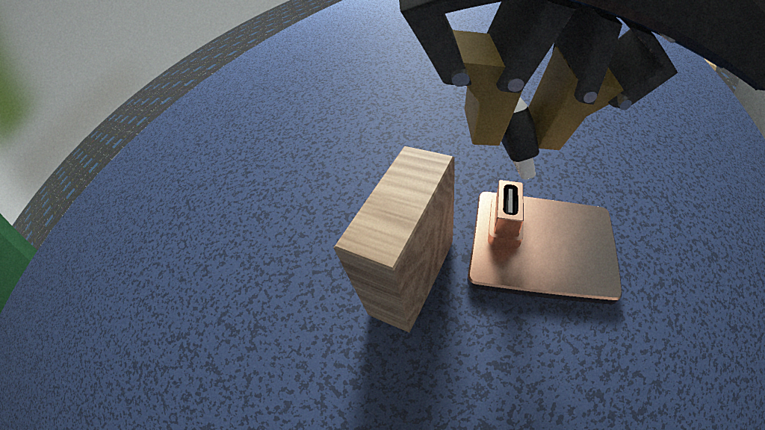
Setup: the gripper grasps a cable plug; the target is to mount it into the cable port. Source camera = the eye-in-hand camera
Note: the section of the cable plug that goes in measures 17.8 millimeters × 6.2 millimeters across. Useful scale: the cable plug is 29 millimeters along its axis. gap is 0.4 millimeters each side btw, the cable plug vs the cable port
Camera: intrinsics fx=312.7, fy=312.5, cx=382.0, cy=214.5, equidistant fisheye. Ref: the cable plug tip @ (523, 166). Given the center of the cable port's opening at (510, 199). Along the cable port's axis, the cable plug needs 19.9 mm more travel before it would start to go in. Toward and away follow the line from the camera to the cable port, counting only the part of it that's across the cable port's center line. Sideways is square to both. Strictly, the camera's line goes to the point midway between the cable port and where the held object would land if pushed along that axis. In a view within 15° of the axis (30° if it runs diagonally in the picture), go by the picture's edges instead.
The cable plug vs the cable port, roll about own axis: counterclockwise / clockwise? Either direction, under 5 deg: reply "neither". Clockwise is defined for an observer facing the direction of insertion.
Counterclockwise

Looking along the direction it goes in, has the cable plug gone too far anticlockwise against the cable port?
Yes

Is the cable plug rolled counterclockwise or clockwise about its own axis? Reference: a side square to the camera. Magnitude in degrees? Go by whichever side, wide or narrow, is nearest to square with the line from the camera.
11.2 deg counterclockwise

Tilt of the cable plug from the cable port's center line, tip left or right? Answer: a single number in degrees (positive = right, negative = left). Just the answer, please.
18.3

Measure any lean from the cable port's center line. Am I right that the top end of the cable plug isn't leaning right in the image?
Yes

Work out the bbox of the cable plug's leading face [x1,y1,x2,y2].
[509, 152, 537, 181]

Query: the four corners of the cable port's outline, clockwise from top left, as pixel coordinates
(503, 183), (518, 185), (518, 216), (502, 214)

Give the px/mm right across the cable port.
2.2

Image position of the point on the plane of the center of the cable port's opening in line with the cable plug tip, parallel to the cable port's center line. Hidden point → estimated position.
(515, 199)

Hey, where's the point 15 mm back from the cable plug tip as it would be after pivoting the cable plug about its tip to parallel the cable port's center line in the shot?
(528, 135)
